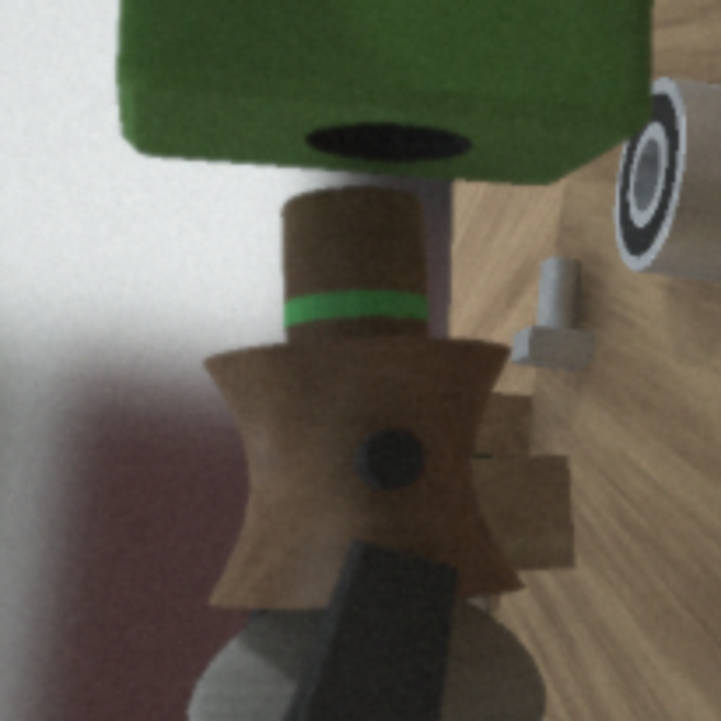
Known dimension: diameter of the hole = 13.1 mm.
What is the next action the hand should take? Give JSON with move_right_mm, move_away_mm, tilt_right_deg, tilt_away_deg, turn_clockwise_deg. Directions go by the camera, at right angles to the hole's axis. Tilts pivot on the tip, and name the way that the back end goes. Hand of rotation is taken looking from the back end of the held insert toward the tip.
{"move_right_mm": 2.9, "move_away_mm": -12.3, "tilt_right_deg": -4, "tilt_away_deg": 4, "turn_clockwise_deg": 0}
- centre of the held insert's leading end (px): [352, 203]
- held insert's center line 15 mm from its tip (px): [358, 374]
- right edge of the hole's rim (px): [472, 147]
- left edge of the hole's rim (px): [304, 140]
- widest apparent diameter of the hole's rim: 168 px
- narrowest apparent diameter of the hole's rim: 39 px
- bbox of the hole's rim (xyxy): [304, 122, 472, 162]
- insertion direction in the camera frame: [0.03, -1.00, 0.08]
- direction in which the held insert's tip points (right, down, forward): [-0.05, -0.99, 0.14]
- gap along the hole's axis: 2.5 mm
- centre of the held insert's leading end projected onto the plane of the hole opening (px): [353, 175]
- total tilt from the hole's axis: 5.7°
